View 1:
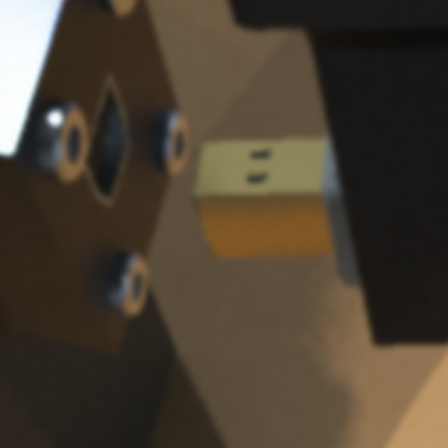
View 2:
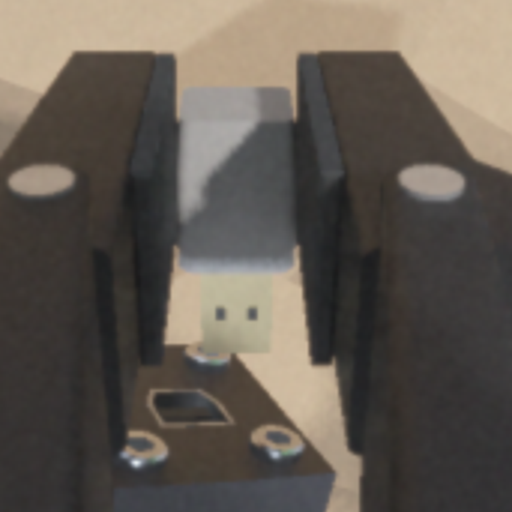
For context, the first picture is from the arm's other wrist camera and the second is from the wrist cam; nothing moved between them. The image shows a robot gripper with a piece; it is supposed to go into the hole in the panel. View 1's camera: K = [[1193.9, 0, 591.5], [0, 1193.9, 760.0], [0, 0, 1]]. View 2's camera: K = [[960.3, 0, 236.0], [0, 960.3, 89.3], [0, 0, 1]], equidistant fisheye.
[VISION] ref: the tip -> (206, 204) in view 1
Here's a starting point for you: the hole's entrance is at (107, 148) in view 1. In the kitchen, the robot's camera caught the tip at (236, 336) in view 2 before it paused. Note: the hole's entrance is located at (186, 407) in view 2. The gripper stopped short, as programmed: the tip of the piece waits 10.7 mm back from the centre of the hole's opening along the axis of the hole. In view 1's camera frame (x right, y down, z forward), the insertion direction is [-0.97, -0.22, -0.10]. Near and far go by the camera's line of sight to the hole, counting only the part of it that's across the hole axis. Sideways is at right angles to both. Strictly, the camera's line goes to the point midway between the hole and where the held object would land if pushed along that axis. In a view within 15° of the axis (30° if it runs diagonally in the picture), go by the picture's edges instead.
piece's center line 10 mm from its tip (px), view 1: (314, 201)
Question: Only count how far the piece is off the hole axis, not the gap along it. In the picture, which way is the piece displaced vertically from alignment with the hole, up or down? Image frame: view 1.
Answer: Down
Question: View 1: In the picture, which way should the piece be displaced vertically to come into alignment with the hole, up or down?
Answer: Up
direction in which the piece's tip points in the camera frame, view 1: [-1.00, 0.04, -0.03]
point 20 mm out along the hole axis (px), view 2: (215, 258)
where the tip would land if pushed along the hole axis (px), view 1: (92, 174)
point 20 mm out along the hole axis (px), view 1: (317, 204)
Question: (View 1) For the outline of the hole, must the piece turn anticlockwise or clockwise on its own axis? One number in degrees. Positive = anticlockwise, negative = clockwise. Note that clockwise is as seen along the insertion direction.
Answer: 22
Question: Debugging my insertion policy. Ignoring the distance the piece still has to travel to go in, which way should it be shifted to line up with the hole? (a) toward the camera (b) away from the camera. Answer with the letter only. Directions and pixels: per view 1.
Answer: b
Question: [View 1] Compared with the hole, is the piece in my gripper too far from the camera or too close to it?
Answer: It's too close to the camera.
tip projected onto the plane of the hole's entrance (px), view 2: (220, 412)
